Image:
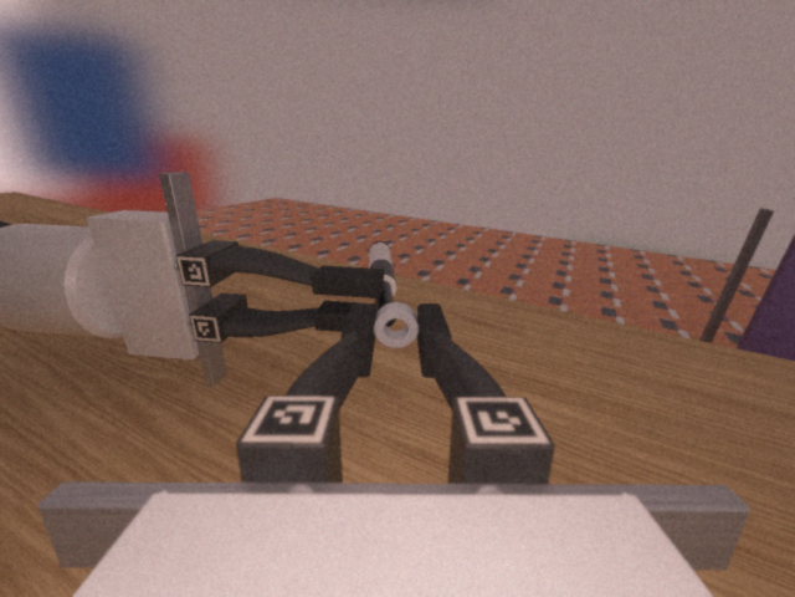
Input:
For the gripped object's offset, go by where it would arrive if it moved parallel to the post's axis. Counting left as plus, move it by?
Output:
5.1 mm
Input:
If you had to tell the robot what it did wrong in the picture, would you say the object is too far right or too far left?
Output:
I'd say it's too far right.
